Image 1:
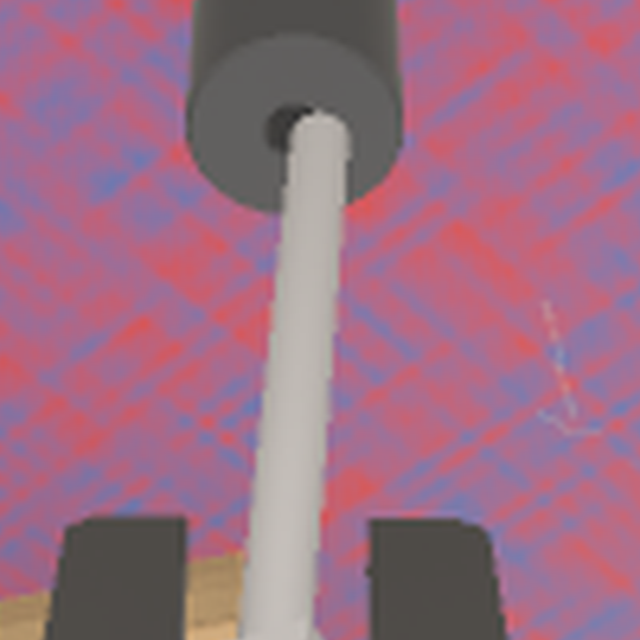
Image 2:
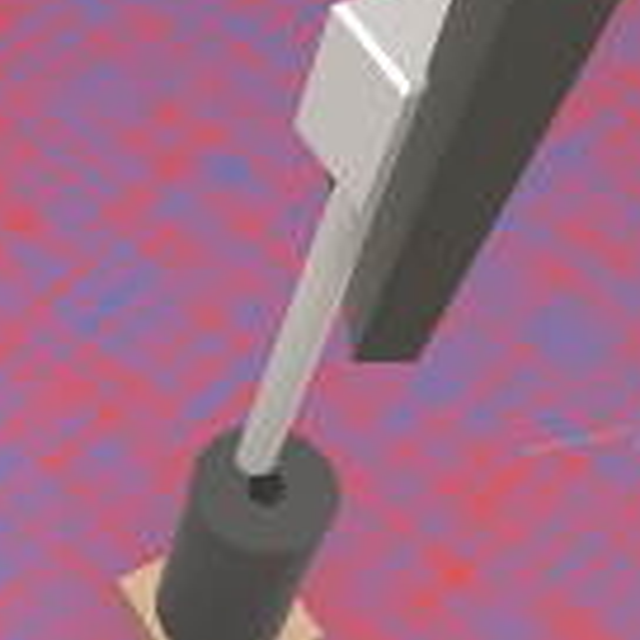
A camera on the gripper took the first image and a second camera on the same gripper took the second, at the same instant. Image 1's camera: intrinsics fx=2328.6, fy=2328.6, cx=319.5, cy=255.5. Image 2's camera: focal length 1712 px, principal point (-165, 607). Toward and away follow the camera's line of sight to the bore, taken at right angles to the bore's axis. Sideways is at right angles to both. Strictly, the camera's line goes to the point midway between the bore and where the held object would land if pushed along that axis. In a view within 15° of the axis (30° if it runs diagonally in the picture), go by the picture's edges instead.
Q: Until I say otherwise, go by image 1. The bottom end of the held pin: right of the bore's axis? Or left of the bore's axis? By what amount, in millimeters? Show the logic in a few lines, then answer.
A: Leading end at (320, 133), bore at (294, 131)
Gap along the axis ≈ 2.5 mm
Pushed straight in, it lands at (320, 114)
Its miss has a component of 25.7 px right
Scale that way ≈ 13.68 px/mm
Offset = 25.7 / 13.68 = 1.9 mm
Answer: 1.9 mm right

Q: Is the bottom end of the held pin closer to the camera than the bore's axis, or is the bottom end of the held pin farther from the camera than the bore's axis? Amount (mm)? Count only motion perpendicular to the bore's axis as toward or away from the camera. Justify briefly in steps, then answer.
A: Image 1: leading end at (320, 133), bore at (294, 131)
Image 2: leading end at (254, 460), bore at (266, 486)
Let g be the gap along the axis, d the offset away from image 1's camera, and s the offset to the right in image 1
s ≈ 1.9 mm
In image 1 it looks 0.1 mm out along the axis: 0.56 g + 0.83 d - 0.01 s = 0.1
In image 2 it looks -2.2 mm across the axis (right is positive): 0.91 d - 0.41 s = -2.2
Solving: g = 2.5 mm, d = -1.6 mm
Answer: 1.6 mm closer

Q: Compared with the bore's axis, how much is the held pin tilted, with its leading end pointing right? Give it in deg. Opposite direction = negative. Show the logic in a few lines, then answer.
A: Leading end at (320, 133)
30 mm back along its center line: (295, 404)
If it were straight, that would be at (323, 408)
The difference has a component of 27.2 px left
At about 16.19 px/mm, that's 27.2 / 16.19 = 1.7 mm
Its tail end leans asin(1.7 / 30) = 3° that way, so its leading end points right
Answer: +3

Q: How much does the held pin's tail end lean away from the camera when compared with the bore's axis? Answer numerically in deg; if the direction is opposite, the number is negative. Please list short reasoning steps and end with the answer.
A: Leading end at (320, 133)
30 mm back along its center line: (295, 404)
If it were straight, that would be at (323, 408)
The difference has a component of 3.8 px closer to the camera
At about 12.22 px/mm, that's 3.8 / 12.22 = 0.3 mm
Its tail end leans asin(0.3 / 30) = 1° that way, so its leading end points farther from the camera
Answer: -1
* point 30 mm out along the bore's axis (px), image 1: (292, 400)
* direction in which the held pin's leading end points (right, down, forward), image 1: [0.05, -0.60, 0.80]
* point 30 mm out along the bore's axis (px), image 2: (327, 327)
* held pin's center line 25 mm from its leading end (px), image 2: (301, 339)
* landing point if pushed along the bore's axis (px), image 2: (250, 471)

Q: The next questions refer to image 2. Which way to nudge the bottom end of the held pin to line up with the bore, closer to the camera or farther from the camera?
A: closer
